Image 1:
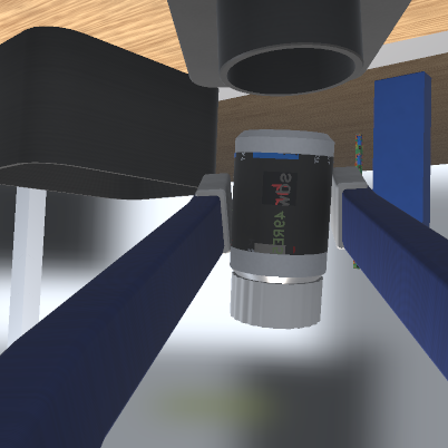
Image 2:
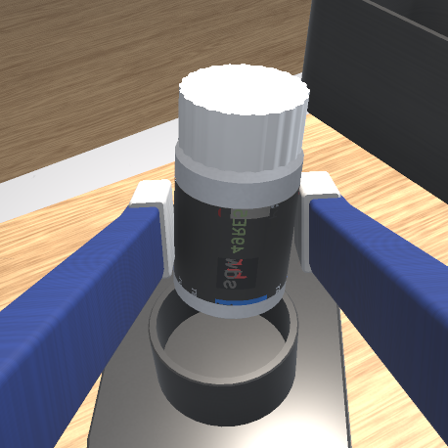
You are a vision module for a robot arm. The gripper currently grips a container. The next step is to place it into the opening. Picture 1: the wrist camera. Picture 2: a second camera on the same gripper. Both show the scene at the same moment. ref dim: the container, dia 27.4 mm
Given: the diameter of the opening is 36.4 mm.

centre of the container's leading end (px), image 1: [285, 133]
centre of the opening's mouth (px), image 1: [290, 73]
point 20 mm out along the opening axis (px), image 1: [293, 143]
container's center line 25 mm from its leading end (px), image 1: [280, 222]
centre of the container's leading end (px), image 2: [228, 286]
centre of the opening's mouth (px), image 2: [222, 320]
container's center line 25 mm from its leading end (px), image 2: [235, 201]
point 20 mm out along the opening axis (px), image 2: [218, 271]
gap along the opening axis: 18.0 mm
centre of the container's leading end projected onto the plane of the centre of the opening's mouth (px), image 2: [231, 330]
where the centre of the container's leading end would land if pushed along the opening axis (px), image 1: [282, 70]
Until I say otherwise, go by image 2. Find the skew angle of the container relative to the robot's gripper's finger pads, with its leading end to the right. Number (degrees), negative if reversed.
-6
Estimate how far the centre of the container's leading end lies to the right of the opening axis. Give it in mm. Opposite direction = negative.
2.2
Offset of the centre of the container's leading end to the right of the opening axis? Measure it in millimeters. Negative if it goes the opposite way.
2.2
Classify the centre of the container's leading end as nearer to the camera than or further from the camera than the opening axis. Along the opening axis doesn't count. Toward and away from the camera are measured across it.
nearer
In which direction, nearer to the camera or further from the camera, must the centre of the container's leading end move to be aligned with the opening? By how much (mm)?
3.5 mm further
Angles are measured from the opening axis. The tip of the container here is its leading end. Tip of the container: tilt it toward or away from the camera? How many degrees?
Away, 9°
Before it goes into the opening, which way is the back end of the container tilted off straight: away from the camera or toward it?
The back end is tilted 9° away from the camera.
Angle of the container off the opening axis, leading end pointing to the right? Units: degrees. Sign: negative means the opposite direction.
-6
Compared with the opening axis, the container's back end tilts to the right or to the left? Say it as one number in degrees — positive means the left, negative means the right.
-6
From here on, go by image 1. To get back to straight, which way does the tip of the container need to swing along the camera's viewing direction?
Away from the camera
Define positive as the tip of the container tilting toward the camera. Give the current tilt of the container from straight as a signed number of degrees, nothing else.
9
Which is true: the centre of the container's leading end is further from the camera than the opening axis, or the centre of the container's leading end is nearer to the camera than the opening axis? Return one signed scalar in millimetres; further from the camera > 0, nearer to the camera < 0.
-3.5
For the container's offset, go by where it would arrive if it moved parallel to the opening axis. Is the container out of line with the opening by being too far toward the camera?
Yes
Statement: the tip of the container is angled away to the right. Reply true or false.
true
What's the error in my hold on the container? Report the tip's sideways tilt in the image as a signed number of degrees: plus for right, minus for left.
6°
